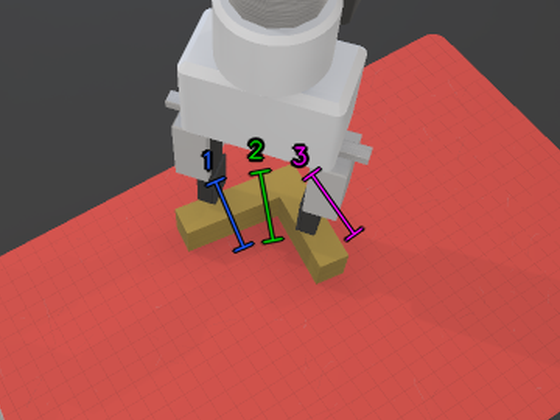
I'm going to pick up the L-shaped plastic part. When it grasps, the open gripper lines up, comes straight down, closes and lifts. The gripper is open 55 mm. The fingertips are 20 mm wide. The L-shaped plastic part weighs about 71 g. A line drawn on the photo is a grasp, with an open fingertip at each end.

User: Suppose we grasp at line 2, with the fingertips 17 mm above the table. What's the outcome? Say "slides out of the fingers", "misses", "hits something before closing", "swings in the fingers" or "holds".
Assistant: holds
